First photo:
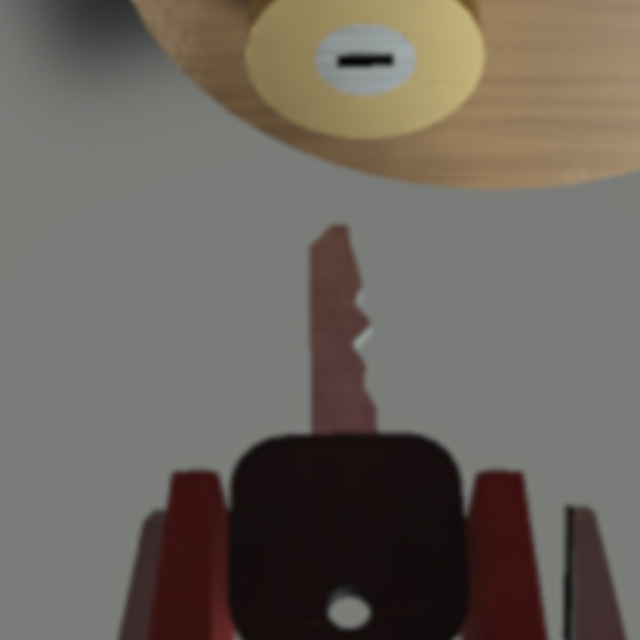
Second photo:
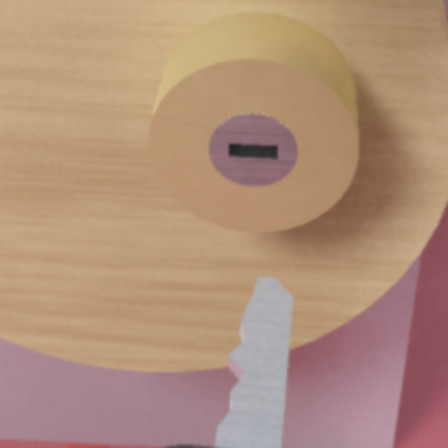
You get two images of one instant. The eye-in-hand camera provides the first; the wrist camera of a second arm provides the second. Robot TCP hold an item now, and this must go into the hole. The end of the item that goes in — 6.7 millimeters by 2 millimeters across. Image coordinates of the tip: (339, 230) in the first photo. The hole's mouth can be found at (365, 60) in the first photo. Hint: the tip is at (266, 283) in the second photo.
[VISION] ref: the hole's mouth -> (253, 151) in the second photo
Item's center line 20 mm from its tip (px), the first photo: (343, 384)
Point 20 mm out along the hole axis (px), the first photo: (366, 178)
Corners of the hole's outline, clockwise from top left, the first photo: (336, 54), (393, 52), (393, 66), (337, 67)
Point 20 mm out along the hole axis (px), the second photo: (243, 242)
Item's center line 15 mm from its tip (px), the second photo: (255, 375)
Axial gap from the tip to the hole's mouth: 27.5 mm
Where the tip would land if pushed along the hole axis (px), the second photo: (275, 151)
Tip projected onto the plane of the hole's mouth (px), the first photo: (340, 61)
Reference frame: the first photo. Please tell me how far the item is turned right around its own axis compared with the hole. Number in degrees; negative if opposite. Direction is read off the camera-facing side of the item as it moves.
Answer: 3
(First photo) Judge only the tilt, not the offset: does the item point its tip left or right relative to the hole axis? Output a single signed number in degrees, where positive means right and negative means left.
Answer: -1
